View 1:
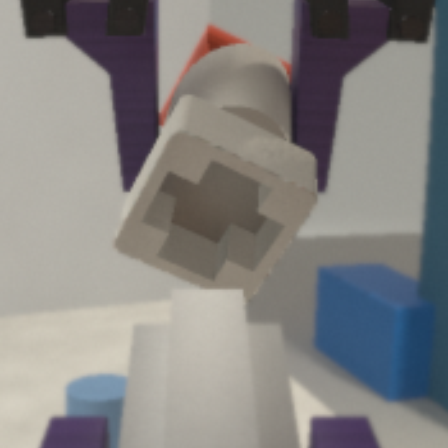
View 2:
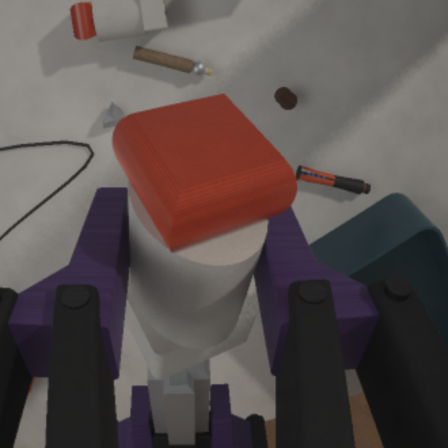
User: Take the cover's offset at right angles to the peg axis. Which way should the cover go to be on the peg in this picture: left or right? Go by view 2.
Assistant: left
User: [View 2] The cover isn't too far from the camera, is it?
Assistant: No, it isn't.
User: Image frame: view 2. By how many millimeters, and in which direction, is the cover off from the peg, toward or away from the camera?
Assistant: 7 mm toward the camera
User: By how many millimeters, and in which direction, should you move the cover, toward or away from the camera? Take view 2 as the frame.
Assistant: 7 mm away from the camera
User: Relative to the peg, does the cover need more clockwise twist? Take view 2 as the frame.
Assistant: Yes.
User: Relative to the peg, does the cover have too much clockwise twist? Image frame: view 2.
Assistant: No.
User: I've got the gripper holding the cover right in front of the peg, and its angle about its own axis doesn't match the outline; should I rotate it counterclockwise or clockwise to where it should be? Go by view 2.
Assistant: Rotate it 26° clockwise.
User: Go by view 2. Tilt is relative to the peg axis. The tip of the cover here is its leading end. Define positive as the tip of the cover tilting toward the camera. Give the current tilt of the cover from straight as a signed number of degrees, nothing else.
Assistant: -11
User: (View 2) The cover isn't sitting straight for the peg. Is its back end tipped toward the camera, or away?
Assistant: Toward
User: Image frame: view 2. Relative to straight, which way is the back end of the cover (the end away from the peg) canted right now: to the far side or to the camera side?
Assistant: Camera side
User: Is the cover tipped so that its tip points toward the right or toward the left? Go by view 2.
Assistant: Its tip points toward the left.
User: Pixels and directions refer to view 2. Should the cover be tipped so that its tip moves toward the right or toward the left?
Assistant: Its tip should move toward the right.
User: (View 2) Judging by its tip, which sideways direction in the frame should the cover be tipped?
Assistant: Right
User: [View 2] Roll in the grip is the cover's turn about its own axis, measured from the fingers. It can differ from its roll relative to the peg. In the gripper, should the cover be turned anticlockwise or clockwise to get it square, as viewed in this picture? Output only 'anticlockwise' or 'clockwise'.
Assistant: clockwise
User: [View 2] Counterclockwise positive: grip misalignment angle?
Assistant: +26°
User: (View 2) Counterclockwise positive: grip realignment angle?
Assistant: -26°
